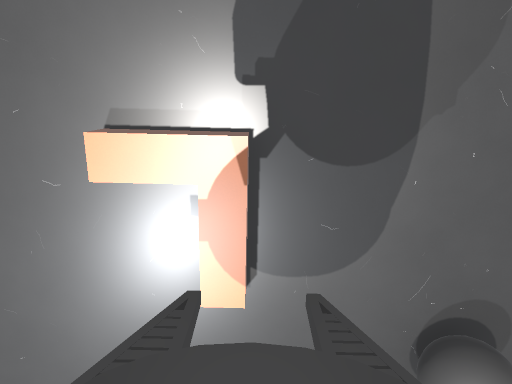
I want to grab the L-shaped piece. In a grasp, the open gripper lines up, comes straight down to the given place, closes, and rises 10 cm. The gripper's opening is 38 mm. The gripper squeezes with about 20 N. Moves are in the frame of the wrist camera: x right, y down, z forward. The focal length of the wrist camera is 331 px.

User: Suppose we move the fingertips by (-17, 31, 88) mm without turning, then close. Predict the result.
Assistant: The fingers miss it, and close on air.
